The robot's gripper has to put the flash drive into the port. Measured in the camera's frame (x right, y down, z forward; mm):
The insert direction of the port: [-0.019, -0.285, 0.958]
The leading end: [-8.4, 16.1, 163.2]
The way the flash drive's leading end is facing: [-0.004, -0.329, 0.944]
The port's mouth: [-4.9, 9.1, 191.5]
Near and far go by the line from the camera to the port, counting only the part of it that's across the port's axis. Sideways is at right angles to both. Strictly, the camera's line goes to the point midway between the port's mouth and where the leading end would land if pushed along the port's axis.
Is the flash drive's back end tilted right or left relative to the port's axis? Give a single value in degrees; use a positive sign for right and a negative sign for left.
-1
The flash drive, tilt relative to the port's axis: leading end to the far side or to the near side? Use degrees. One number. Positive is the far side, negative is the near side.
-3
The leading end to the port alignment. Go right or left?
Right
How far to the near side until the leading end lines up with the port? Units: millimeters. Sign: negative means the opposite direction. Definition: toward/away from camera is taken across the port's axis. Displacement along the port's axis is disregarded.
-1.1
